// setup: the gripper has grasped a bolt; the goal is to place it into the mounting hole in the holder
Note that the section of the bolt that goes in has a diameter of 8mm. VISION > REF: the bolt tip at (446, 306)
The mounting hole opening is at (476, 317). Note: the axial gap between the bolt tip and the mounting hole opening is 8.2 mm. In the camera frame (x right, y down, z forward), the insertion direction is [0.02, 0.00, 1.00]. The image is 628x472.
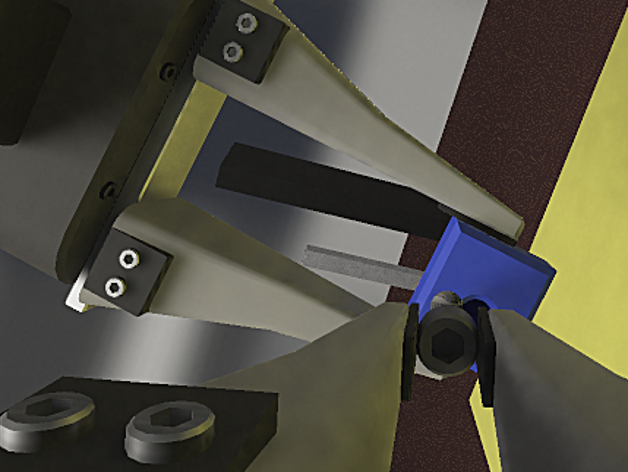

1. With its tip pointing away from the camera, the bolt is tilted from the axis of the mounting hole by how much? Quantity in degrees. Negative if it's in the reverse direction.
1

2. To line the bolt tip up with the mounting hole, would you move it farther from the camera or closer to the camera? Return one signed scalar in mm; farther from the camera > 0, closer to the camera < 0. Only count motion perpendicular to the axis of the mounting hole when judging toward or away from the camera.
7

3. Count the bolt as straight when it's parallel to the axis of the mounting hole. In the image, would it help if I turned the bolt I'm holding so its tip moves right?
No

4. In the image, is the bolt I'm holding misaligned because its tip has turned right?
Yes

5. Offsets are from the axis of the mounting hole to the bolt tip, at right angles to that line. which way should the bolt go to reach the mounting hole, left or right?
right

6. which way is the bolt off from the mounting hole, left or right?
left

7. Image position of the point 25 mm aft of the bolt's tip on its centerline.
(447, 340)

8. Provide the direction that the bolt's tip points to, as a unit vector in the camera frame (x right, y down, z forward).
[0.06, 0.00, 1.00]

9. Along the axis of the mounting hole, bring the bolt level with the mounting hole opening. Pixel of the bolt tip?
(445, 297)

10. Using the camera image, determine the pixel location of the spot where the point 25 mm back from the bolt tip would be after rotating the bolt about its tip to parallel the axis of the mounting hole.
(452, 340)
